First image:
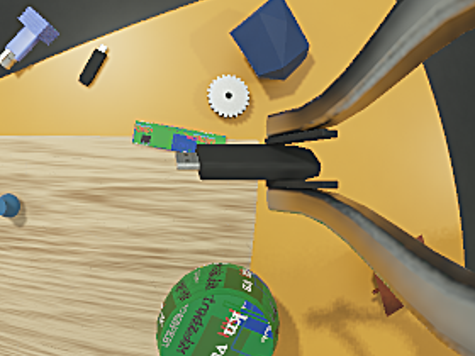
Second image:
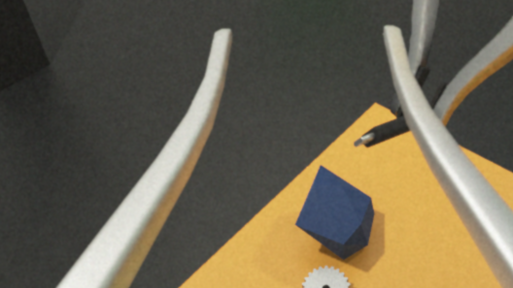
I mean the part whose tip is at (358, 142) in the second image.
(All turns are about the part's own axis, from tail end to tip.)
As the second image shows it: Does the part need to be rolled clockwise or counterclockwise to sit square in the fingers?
counterclockwise
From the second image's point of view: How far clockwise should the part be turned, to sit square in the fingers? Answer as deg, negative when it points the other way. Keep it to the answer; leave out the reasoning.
-32
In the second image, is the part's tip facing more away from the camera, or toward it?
toward
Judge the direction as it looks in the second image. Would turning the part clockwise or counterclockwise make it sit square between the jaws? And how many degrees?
counterclockwise, 32 deg
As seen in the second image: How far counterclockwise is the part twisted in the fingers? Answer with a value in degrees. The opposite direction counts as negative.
-32
